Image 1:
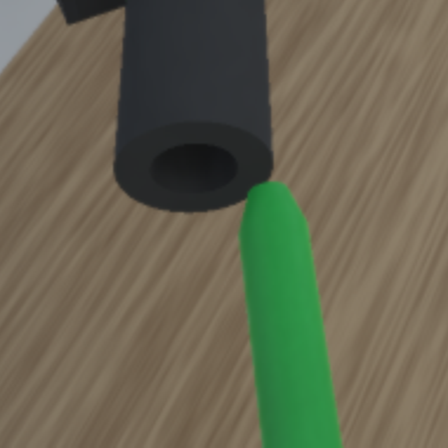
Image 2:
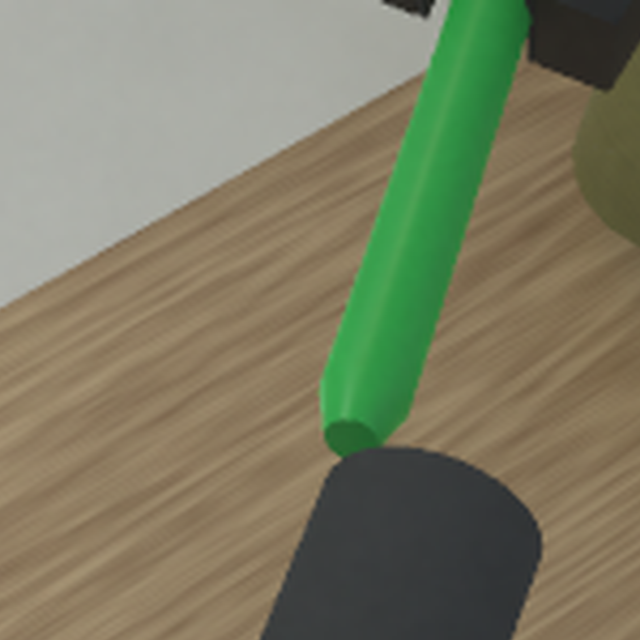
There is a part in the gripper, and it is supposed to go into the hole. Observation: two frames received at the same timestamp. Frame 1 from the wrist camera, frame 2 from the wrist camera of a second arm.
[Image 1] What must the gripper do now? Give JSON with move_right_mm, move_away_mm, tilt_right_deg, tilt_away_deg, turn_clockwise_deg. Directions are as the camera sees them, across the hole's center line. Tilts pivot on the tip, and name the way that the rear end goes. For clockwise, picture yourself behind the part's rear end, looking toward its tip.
{"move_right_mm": -5.9, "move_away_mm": 1.1, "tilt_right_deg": -5, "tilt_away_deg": -7, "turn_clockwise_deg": 0}
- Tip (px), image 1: (267, 191)
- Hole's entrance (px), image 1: (194, 169)
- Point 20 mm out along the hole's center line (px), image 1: (191, 420)
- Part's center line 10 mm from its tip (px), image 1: (284, 316)
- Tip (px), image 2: (351, 440)
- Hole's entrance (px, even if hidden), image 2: (431, 523)
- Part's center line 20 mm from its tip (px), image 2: (429, 201)
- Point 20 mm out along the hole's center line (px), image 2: (536, 251)
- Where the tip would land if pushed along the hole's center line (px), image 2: (332, 484)
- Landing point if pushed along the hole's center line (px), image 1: (266, 157)
